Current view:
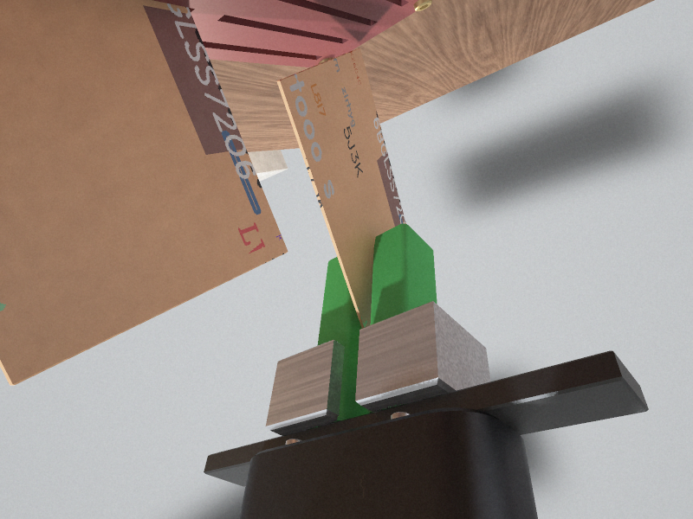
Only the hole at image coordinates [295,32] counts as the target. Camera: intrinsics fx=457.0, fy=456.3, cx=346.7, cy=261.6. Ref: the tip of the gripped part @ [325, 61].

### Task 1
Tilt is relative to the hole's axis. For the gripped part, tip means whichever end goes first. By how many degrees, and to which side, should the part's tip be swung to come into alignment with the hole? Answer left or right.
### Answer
4 degrees, left
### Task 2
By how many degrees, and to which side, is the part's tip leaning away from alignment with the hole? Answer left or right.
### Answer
4 degrees, right
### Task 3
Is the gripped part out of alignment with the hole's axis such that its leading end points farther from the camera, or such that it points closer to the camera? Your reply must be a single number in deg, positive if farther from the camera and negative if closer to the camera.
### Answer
-17
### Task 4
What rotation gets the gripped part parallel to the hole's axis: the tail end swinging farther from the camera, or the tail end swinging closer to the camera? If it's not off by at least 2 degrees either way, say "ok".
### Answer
Closer
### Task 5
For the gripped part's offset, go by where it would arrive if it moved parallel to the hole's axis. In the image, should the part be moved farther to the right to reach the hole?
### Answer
No
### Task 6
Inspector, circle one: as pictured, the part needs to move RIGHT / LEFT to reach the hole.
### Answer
Left
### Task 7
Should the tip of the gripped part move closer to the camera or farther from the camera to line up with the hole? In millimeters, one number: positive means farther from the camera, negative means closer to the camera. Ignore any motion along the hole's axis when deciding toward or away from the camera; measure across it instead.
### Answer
-8.2
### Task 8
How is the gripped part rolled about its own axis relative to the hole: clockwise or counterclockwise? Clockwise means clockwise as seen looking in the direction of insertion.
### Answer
Clockwise
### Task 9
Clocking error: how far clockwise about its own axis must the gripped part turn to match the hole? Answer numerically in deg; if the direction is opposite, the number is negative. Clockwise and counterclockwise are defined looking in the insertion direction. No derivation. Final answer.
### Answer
-2
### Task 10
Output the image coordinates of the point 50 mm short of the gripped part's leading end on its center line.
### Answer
[371, 219]
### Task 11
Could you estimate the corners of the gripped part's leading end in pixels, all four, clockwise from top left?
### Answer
[279, 79], [356, 49], [358, 48], [282, 78]
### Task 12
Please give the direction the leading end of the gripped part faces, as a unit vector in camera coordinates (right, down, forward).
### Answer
[-0.29, -0.86, -0.42]
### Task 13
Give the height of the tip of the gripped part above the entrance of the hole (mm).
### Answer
7.6 mm
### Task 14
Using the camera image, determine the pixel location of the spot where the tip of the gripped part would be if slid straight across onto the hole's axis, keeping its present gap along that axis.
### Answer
[305, 60]
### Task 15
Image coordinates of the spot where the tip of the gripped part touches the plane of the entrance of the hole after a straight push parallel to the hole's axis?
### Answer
[315, 35]
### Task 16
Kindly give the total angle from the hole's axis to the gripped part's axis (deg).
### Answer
18 degrees
